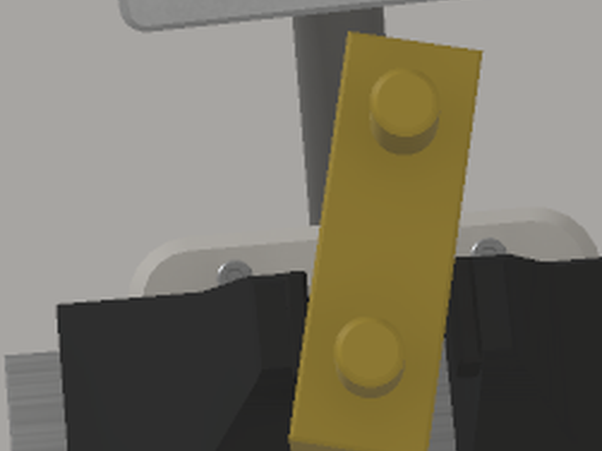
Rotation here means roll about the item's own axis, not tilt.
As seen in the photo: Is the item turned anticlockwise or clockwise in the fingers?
clockwise
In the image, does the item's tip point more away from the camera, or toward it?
toward
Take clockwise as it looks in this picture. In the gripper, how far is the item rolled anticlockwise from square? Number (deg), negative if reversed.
-14
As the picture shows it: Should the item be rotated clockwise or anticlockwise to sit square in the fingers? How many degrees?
anticlockwise, 14 degrees
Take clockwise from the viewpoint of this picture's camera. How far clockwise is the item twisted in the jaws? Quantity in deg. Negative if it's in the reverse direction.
14
